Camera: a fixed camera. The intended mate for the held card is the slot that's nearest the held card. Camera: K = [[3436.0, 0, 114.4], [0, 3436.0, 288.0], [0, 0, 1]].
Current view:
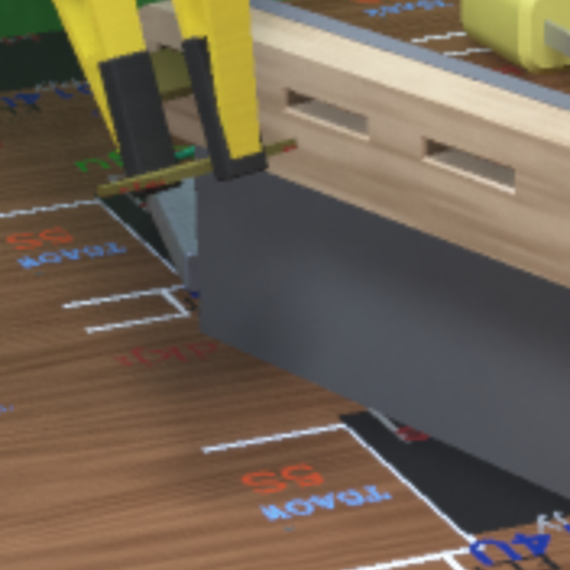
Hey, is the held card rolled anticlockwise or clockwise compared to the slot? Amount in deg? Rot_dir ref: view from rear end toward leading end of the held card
anticlockwise, 21°

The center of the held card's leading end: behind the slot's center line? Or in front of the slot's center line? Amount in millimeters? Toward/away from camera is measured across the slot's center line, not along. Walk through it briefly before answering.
Leading end at (262, 150), slot at (324, 113)
Gap along the axis ≈ 15.9 mm
Pushed straight in, it lands at (325, 133)
Its miss has a component of 4.1 px away from the viewer
Scale that way ≈ 3.02 px/mm
Offset = 4.1 / 3.02 = 1.4 mm
=> behind, 1.4 mm

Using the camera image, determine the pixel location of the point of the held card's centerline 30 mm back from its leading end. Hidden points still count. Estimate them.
(138, 183)

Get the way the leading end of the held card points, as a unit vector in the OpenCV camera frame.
[0.81, -0.24, 0.53]

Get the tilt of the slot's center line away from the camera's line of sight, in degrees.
53°

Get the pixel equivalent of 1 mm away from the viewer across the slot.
3.0

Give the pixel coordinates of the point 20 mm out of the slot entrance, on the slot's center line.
(245, 135)

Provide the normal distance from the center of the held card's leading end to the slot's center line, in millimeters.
4.0 mm
